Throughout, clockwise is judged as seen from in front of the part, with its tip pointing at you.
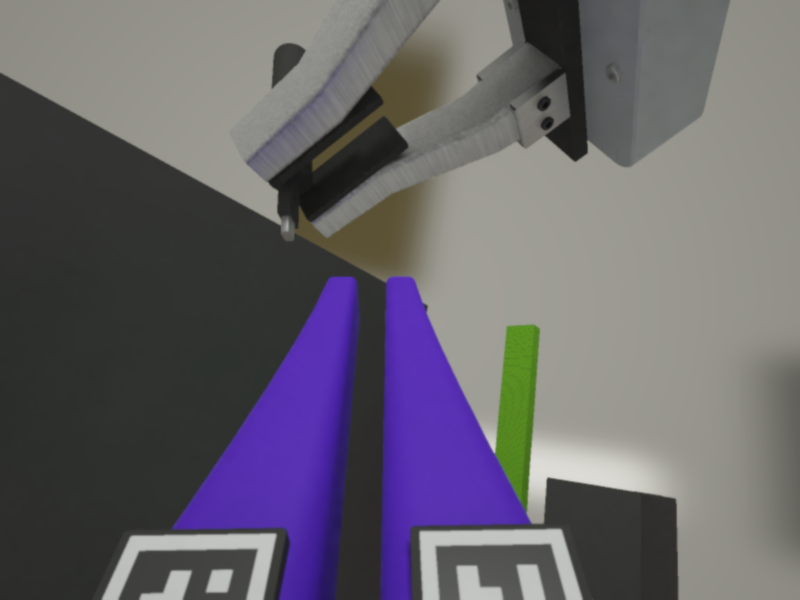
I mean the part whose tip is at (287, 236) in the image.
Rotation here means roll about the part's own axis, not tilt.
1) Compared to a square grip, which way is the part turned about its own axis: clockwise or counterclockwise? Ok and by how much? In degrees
19° clockwise
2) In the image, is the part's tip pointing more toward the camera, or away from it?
toward
